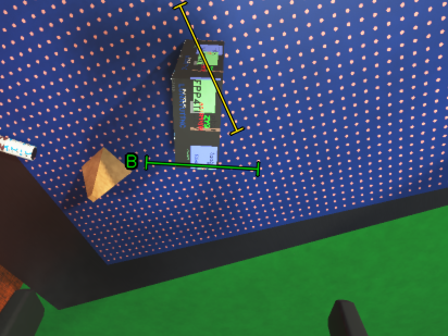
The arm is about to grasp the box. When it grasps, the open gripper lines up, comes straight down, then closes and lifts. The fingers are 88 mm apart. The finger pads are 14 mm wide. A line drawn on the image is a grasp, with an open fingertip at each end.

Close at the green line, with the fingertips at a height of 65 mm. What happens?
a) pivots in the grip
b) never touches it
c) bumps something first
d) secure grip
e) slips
b
